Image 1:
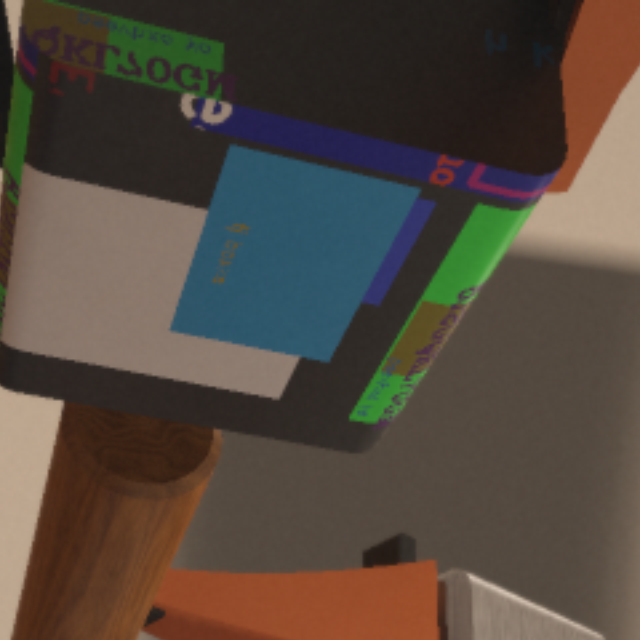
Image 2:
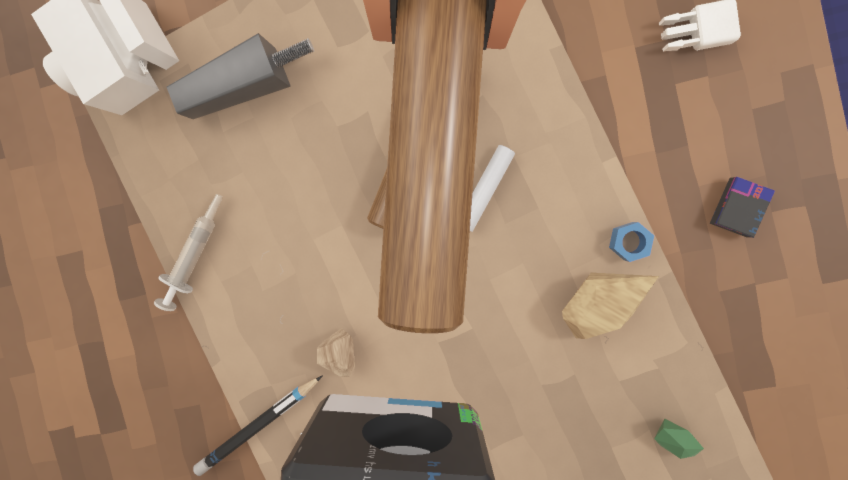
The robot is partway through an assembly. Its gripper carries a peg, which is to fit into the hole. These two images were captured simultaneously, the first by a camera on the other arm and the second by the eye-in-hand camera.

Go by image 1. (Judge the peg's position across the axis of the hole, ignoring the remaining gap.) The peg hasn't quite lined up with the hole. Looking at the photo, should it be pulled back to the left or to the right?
It should be pulled back to the right.

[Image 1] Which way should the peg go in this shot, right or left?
It should go right.

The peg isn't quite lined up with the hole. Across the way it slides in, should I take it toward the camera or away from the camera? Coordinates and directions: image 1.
away
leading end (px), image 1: (144, 421)
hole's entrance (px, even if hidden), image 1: (207, 286)
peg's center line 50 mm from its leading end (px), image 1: (92, 579)
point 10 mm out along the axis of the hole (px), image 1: (189, 337)
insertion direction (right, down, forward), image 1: [0.26, -0.38, -0.89]
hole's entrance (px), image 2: (407, 431)
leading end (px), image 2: (420, 324)
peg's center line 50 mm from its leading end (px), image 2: (433, 131)
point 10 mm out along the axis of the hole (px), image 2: (409, 394)
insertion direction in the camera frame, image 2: [-0.07, 1.00, 0.05]
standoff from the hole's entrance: 27.9 mm
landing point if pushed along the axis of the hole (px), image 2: (412, 428)
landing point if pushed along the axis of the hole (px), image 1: (188, 292)
